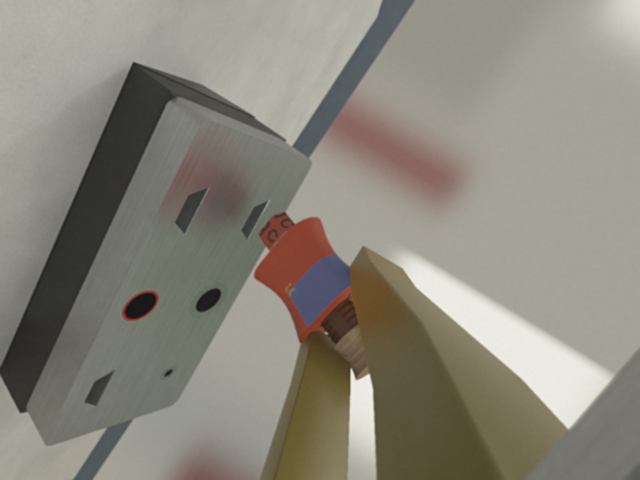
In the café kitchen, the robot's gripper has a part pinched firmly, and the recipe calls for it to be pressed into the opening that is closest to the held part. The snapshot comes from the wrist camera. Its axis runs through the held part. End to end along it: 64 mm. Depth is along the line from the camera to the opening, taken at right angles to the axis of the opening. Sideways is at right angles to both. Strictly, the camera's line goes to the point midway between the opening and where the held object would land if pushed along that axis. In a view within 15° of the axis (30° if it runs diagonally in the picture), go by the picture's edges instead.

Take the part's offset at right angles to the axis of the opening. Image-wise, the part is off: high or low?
High

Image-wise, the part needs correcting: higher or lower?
Lower

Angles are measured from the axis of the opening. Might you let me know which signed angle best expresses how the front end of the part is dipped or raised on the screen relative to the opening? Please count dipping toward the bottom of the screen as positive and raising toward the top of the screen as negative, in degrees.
-11°

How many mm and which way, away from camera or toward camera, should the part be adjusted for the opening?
1.3 mm away from the camera.

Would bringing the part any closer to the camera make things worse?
Yes
